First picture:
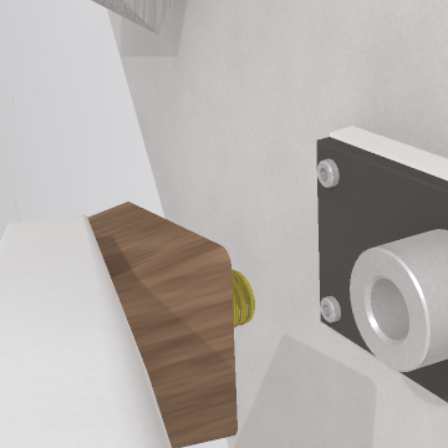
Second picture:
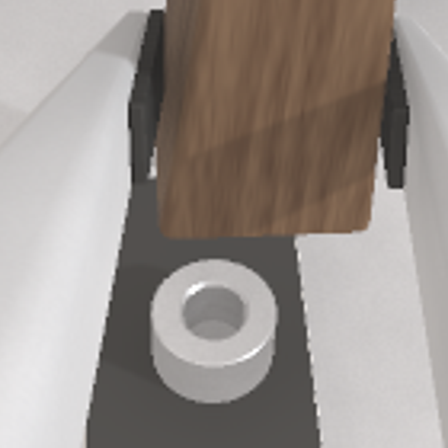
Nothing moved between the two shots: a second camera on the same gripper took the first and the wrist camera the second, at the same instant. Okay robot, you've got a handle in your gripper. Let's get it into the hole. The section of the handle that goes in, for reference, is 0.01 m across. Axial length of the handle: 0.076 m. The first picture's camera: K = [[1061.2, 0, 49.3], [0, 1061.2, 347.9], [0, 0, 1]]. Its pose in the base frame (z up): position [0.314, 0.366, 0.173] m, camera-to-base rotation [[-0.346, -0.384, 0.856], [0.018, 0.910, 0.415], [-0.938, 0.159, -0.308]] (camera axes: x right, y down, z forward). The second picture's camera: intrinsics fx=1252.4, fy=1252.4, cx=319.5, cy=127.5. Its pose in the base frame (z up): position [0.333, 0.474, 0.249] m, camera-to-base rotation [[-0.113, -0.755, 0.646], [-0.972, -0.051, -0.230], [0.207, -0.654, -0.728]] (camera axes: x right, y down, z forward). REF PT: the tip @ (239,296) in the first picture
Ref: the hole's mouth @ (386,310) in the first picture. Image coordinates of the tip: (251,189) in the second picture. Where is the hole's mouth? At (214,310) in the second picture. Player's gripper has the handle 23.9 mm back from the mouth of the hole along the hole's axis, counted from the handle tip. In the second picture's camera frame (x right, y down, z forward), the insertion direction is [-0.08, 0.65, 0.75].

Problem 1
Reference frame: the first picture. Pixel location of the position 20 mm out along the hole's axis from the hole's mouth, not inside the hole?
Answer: (286,341)

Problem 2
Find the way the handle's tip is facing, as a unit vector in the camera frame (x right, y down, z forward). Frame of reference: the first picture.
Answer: [0.90, -0.28, 0.35]

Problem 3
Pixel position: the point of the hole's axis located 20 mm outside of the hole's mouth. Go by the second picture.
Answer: (216,245)

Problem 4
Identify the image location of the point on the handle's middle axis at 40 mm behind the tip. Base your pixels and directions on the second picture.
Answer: (274,39)

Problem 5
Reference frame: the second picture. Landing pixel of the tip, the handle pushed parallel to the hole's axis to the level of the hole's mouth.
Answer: (246,269)

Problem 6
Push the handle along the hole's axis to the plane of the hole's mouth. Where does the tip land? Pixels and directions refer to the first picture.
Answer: (357,261)

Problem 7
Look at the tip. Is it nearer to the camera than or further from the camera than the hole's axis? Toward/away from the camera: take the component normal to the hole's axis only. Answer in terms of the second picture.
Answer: Further

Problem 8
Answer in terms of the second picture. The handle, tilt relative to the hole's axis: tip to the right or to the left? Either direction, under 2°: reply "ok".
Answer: Left

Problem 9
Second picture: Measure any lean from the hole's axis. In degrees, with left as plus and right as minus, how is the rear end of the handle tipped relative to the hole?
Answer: -3°

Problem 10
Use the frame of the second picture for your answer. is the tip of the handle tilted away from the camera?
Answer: yes

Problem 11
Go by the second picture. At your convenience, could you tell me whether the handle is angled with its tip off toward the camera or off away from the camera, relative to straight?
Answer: Away

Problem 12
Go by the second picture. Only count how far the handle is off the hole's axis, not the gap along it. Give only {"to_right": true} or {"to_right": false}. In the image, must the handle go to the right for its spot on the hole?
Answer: {"to_right": false}

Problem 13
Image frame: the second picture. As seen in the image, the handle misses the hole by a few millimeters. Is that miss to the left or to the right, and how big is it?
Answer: To the right, 5 mm
